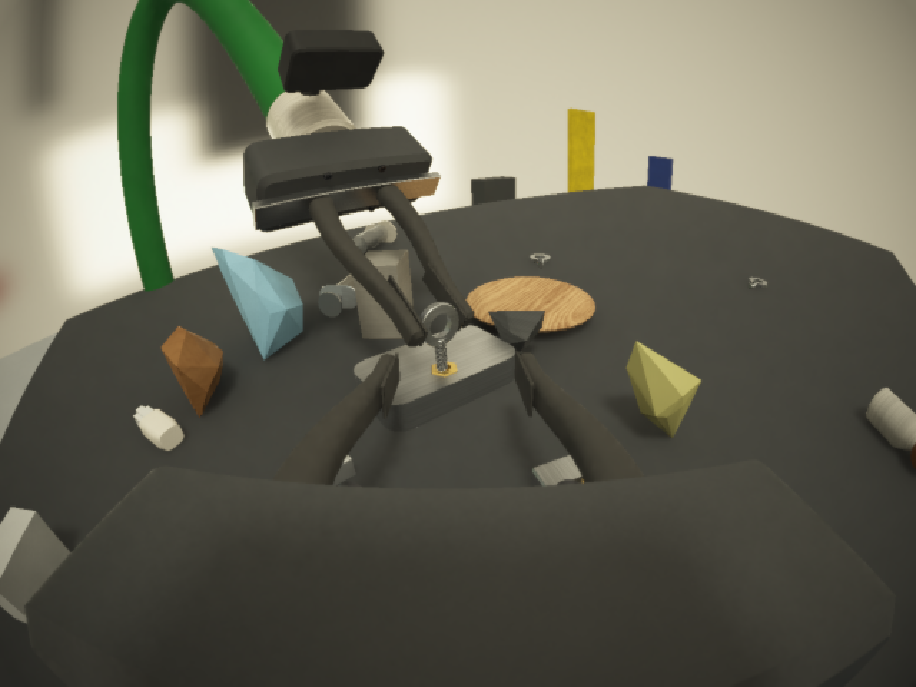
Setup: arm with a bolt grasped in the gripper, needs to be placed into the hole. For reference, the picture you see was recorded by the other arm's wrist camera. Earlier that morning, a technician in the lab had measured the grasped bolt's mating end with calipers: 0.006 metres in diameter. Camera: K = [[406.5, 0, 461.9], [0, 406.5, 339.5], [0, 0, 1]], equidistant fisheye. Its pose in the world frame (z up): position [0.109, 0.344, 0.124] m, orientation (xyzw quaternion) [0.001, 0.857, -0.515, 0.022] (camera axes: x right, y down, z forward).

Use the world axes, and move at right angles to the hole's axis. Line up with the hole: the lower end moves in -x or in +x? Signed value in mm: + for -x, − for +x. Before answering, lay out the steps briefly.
Move right ≈ 1.1 mm, along [-0.99, -0.10, 0.00]
Move away from the camera ≈ 1.2 mm, along [0.10, -0.99, 0.00]
x: 1.1 × -0.99 + 1.2 × 0.1 = -1.0 mm
So: 1.0

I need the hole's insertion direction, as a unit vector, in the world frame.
[0.00, 0.00, -1.00]

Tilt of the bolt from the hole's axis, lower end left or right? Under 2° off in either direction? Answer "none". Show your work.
Lower end at (441, 368)
30 mm back along its center line: (438, 313)
If it were straight, that would be at (437, 313)
The difference has a component of 0.3 px right
At about 2.15 px/mm, that's 0.3 / 2.15 = 0.1 mm
Its top leans asin(0.1 / 30) = 0° that way
So: none

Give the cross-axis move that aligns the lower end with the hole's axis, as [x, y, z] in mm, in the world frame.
[-1.0, -1.4, 0.0]

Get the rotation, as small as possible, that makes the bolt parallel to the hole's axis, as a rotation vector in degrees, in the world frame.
[0, 0, 0]

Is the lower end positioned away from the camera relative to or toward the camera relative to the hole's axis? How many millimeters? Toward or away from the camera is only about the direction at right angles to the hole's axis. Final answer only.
1.2 mm toward

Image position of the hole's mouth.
(444, 367)

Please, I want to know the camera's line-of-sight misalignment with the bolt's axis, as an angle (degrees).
58

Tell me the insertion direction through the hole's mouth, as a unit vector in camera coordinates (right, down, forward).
[0.04, 0.88, 0.47]

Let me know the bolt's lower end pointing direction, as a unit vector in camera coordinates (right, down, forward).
[0.03, 0.88, 0.47]

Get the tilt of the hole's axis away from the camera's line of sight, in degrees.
58

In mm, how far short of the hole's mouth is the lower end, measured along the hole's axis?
0.2 mm

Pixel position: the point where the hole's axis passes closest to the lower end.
(444, 367)

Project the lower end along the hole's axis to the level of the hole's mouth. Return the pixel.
(441, 368)

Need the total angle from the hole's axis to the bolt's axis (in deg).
0
